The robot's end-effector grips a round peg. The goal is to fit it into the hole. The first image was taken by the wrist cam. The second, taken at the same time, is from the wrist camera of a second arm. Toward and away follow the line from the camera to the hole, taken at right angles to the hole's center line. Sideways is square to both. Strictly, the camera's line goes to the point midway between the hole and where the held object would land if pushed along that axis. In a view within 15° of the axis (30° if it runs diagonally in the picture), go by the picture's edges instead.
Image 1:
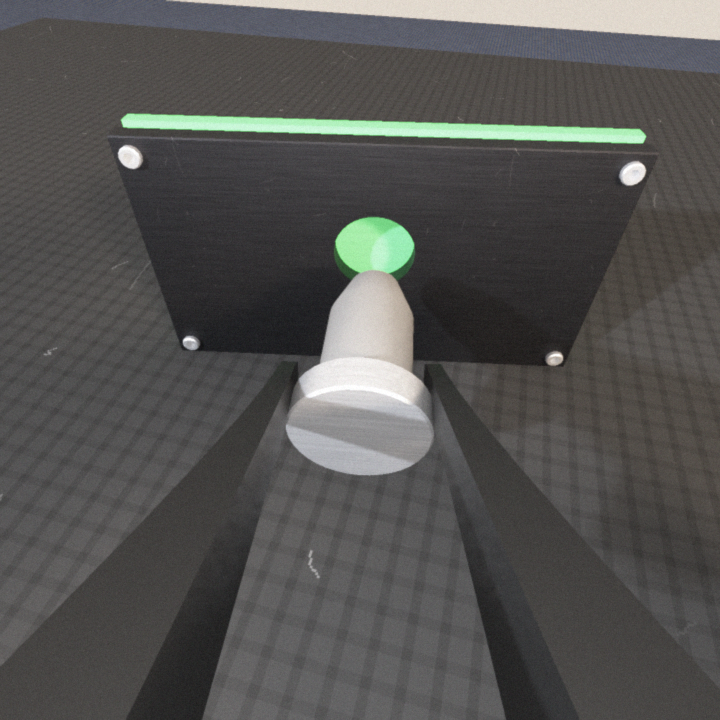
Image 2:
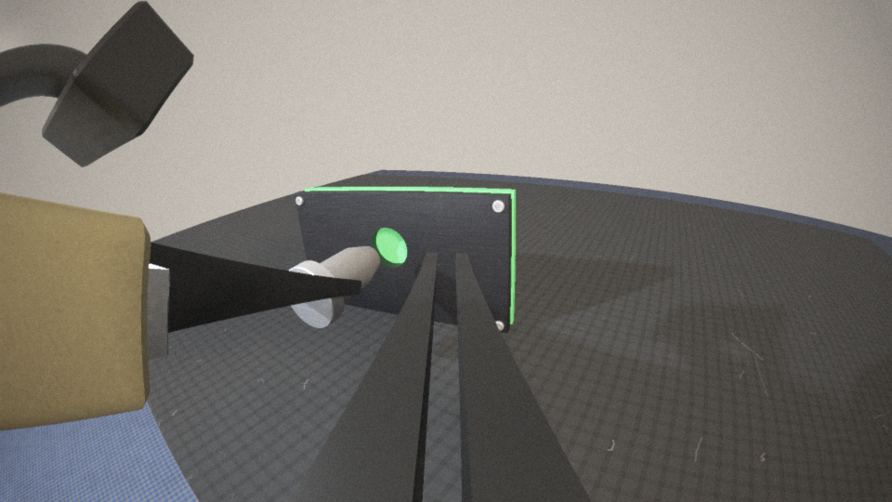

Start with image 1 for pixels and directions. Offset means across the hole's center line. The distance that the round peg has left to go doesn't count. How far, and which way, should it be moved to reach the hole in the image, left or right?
0.7 mm left
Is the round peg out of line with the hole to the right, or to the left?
right
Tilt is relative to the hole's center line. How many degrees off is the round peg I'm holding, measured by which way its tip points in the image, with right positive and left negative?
2°
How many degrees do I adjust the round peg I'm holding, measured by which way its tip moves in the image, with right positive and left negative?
-2°
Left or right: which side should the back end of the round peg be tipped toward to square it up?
Right
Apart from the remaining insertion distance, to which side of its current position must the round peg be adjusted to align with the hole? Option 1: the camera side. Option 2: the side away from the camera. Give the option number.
2
